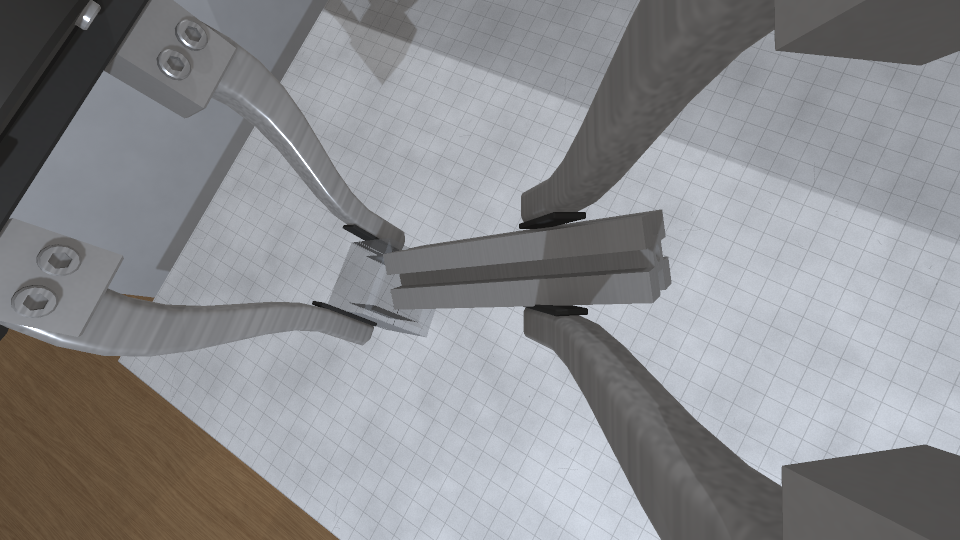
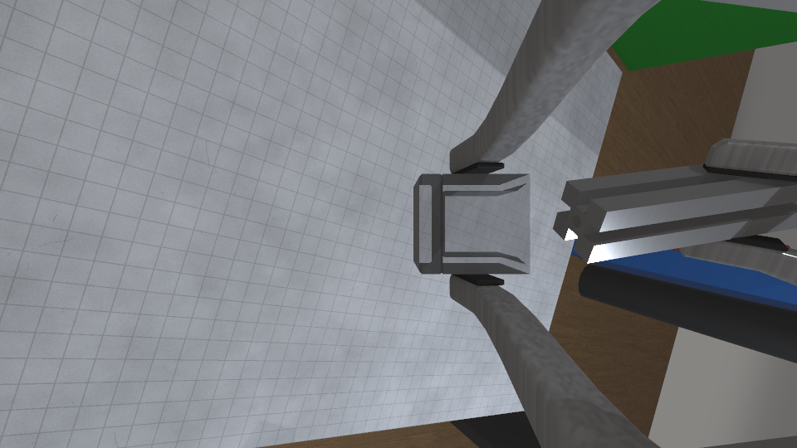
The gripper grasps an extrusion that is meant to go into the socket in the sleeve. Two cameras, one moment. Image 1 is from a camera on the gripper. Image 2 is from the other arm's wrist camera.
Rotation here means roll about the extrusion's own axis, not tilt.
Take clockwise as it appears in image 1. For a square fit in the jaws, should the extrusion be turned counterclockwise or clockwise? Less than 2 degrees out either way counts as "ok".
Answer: Clockwise
